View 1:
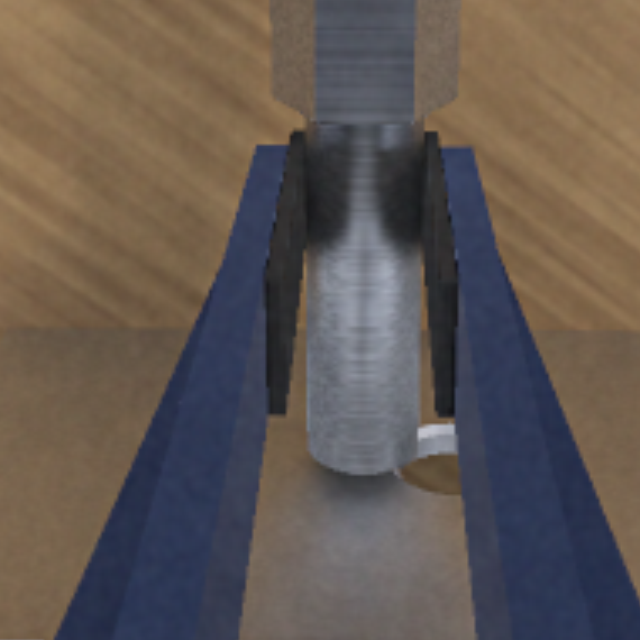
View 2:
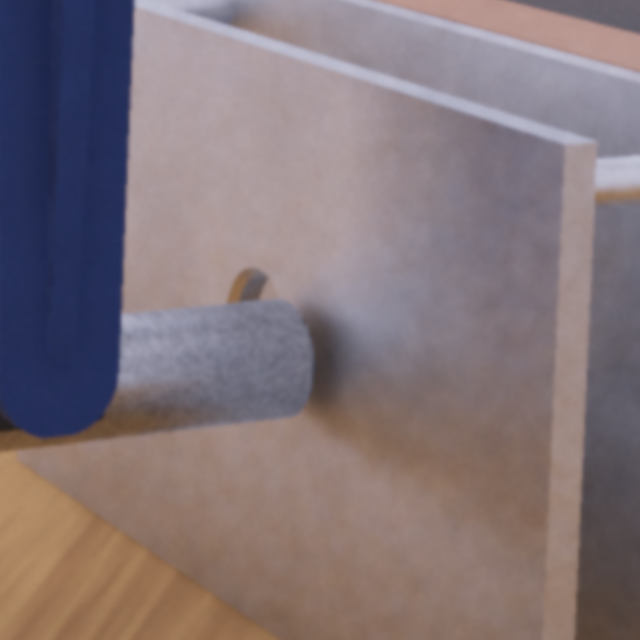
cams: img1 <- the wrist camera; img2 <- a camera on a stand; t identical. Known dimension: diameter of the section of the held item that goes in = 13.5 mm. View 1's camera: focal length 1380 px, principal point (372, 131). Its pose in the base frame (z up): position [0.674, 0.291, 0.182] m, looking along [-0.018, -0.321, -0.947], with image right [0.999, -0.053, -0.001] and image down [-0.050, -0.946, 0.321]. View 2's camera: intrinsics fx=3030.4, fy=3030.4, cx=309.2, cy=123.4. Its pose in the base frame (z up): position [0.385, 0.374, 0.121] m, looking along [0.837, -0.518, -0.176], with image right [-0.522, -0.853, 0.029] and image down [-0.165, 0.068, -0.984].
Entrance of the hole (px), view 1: (454, 457)
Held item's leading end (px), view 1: (362, 447)
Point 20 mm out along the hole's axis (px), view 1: (458, 310)
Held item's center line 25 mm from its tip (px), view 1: (363, 259)
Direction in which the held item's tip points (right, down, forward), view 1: [-0.01, 0.95, 0.32]
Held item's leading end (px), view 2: (289, 357)
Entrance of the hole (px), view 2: (256, 336)
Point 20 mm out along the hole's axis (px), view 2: (99, 352)
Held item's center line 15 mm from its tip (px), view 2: (169, 370)
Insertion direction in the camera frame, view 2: [0.88, -0.06, 0.47]
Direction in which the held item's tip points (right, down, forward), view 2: [0.88, -0.06, 0.47]
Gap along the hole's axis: 1.6 mm
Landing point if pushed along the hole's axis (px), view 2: (301, 356)
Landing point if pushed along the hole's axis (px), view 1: (362, 459)
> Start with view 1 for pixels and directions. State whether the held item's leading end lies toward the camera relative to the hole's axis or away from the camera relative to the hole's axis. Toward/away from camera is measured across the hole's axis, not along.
Toward
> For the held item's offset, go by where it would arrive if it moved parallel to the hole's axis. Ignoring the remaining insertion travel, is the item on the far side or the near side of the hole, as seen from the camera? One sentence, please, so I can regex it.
It is on the near side.
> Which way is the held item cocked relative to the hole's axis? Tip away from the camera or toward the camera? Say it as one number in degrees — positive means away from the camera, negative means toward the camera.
0
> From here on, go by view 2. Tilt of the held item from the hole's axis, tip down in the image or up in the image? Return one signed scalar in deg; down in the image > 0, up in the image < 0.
0
